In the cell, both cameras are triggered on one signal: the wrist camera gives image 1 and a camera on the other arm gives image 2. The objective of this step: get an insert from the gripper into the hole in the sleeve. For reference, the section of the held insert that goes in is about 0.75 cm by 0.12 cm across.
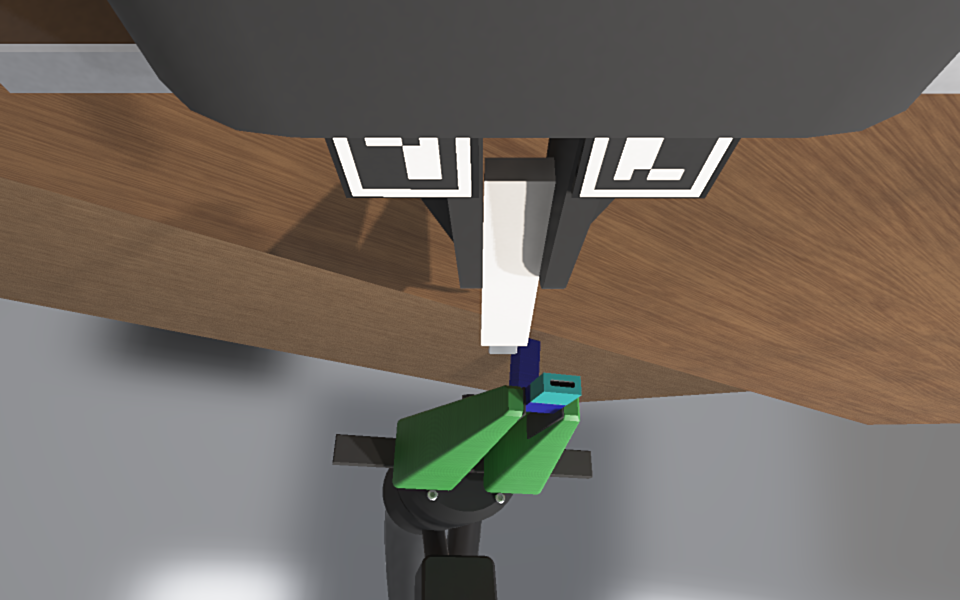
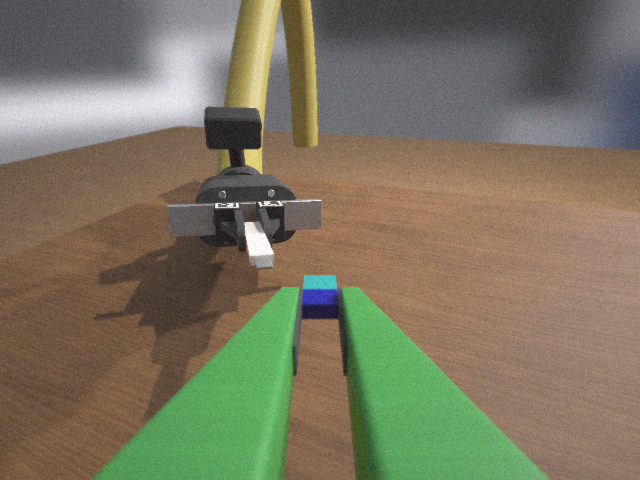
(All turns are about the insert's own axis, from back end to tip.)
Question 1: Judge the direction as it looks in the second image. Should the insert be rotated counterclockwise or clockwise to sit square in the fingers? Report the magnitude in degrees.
0.0°
